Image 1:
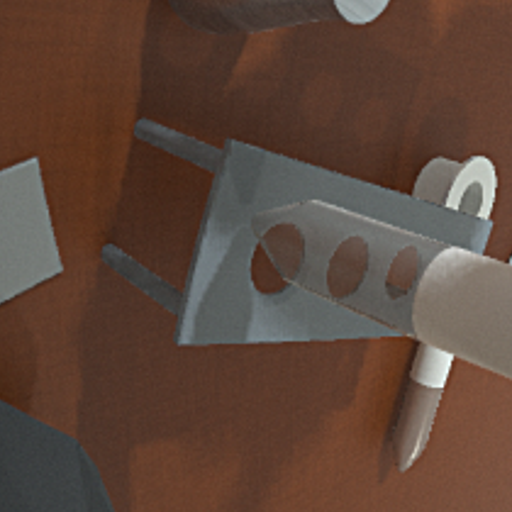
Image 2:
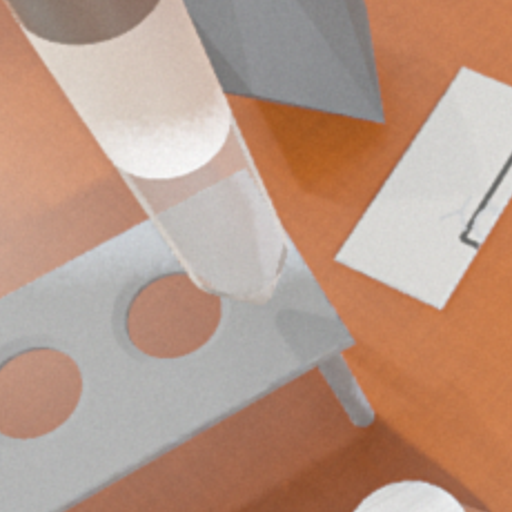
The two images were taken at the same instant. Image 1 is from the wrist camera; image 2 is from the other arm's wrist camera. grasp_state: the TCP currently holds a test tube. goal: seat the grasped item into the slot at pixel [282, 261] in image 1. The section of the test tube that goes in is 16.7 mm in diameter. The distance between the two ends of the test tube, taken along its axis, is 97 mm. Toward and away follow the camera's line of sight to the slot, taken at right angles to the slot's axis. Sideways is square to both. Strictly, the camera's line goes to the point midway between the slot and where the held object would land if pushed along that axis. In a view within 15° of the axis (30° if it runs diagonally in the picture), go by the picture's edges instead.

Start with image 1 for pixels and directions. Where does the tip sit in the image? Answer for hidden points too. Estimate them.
x=258, y=222
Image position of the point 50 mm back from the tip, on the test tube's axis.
x=453, y=299
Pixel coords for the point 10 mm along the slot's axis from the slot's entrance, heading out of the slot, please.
x=312, y=276
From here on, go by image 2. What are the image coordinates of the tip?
x=259, y=294
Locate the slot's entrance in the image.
x=171, y=311
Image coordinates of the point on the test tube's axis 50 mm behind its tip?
x=159, y=113
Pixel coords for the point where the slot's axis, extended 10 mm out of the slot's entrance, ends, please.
x=147, y=284
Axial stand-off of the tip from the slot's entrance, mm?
4.1 mm
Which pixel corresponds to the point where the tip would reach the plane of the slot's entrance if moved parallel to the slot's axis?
x=266, y=305
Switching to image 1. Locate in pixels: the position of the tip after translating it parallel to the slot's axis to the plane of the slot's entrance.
x=246, y=216
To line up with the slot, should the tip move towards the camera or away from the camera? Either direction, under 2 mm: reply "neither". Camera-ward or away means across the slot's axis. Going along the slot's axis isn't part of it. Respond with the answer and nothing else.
away
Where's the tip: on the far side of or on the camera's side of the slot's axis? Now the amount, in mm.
camera's side, 16.5 mm
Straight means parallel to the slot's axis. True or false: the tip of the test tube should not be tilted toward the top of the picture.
False
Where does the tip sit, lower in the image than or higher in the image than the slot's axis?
higher
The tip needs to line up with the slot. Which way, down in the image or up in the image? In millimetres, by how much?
down, 5.3 mm
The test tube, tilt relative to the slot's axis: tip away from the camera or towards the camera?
away
